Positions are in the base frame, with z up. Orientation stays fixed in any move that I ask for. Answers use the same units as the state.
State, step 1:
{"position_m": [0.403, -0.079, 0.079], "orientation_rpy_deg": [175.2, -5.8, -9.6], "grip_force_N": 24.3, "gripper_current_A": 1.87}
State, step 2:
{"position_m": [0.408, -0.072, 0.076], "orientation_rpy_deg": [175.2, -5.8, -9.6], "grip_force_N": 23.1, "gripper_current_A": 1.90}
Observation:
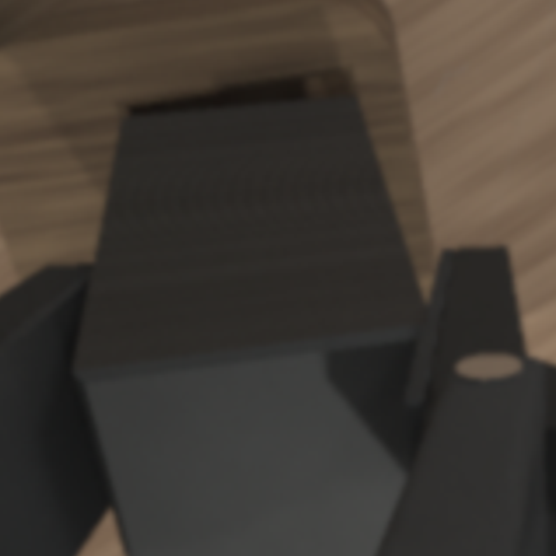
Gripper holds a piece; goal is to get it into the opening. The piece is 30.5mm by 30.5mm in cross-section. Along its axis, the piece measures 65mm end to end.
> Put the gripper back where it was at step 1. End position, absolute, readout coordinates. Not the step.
[0.403, -0.079, 0.079]
